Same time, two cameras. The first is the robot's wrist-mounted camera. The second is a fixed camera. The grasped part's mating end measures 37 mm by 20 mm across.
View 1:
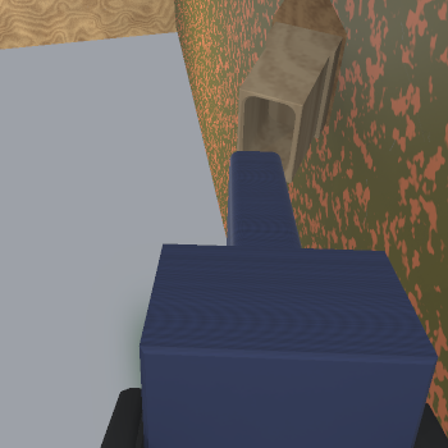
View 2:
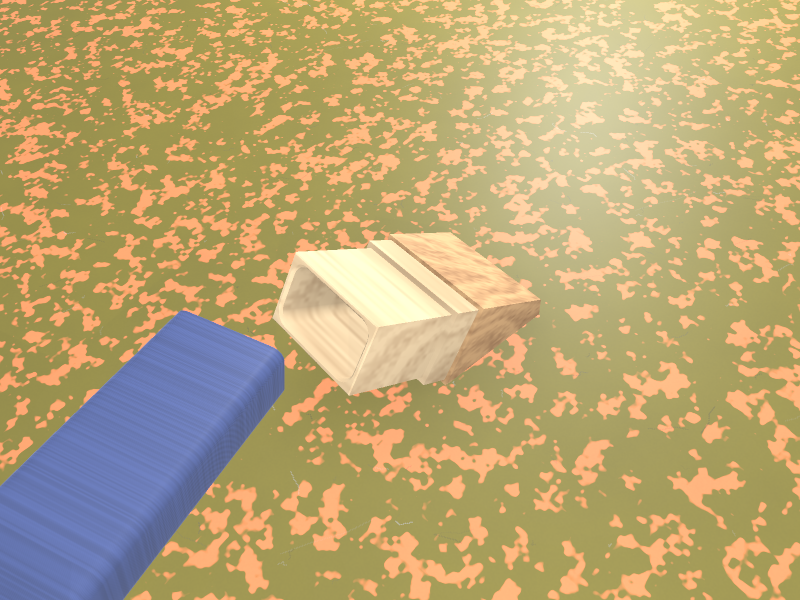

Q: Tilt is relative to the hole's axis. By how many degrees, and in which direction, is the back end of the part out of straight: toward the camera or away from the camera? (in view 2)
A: 6°, toward the camera
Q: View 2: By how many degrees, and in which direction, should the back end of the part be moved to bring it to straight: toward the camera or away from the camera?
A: 6°, away from the camera
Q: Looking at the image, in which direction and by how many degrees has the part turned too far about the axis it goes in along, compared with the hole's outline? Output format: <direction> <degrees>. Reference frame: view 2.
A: counterclockwise 4
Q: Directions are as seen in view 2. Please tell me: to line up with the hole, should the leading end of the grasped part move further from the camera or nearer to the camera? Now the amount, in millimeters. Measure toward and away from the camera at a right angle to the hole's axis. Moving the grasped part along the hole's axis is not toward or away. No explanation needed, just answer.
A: Nearer, 5 mm
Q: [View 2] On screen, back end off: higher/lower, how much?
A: Lower, 32°
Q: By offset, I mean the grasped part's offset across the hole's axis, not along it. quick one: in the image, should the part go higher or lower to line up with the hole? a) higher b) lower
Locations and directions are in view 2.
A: a
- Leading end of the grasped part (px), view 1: (253, 195)
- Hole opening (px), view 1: (266, 139)
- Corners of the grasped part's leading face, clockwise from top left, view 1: (230, 150), (281, 151), (274, 237), (226, 236)
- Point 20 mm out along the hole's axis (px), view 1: (249, 169)
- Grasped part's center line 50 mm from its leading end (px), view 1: (258, 254)
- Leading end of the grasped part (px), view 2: (231, 352)
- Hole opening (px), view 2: (320, 322)
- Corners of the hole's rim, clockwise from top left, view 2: (296, 261), (370, 329), (346, 385), (277, 316)
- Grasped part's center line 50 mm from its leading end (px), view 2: (119, 477)
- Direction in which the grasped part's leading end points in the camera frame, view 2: [0.41, -0.59, 0.70]
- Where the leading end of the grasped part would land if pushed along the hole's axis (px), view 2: (314, 338)
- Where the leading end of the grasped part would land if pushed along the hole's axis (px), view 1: (281, 143)
